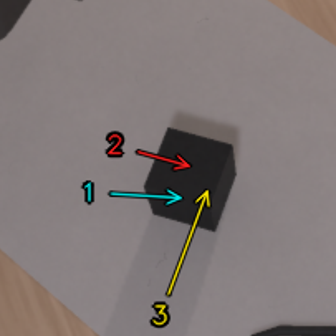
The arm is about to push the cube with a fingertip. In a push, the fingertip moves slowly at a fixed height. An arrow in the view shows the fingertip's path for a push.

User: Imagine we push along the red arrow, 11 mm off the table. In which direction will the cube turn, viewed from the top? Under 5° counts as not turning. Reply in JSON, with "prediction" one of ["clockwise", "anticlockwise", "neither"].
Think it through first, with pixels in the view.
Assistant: The push goes from [138, 151] to [188, 165].
In the view, it goes mostly right.
The center of mass is at [191, 180]. Projected to the push's height, it's at [193, 185].
The push's line passes above the center of mass.
Pushing right, above the center of mass, turns it clockwise.
Answer: {"prediction": "clockwise"}
